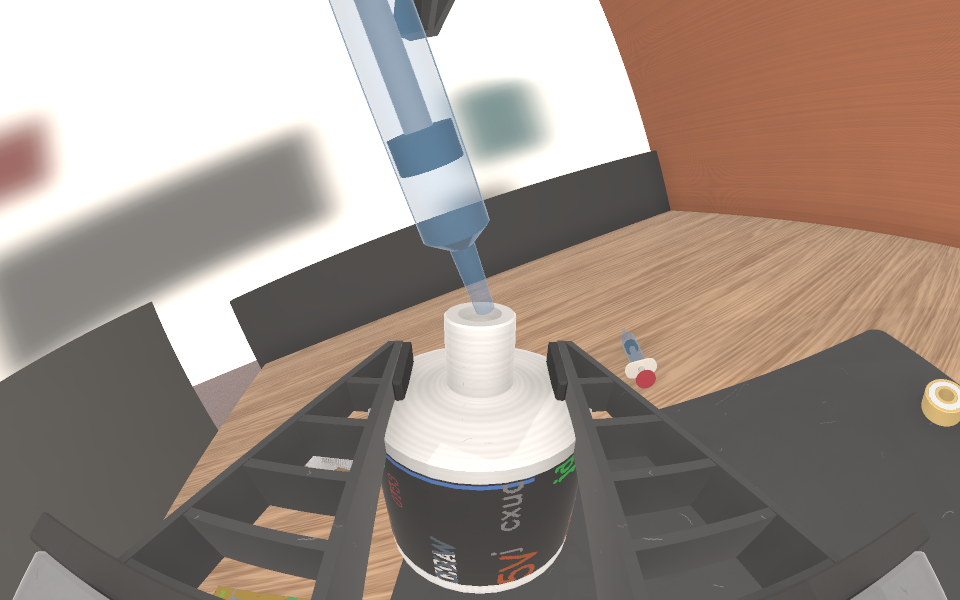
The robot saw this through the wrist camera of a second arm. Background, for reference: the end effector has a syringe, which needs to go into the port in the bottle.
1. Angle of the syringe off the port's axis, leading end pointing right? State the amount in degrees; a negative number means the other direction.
18

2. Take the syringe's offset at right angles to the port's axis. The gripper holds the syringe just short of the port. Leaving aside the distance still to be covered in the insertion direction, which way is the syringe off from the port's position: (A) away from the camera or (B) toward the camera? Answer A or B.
B

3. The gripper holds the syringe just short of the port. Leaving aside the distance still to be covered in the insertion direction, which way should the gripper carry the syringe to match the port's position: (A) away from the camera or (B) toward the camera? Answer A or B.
A

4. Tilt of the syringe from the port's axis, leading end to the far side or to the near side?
Far side

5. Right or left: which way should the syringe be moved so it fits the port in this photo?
left

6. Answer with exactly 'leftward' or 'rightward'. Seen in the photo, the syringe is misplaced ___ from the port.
rightward

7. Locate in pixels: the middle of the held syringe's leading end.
[485, 309]

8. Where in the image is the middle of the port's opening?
[479, 313]

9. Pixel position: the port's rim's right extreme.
[502, 313]

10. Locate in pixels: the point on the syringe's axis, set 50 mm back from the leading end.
[385, 38]

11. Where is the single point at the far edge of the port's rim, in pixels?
[480, 305]

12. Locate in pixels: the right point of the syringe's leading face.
[494, 306]

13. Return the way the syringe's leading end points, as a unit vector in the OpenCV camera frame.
[0.30, 0.81, 0.50]

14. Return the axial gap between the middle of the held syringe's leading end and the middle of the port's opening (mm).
1.2 mm

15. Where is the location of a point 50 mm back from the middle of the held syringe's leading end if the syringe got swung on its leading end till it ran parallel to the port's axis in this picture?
[485, 35]

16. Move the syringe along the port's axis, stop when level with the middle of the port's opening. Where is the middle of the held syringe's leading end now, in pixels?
[485, 315]
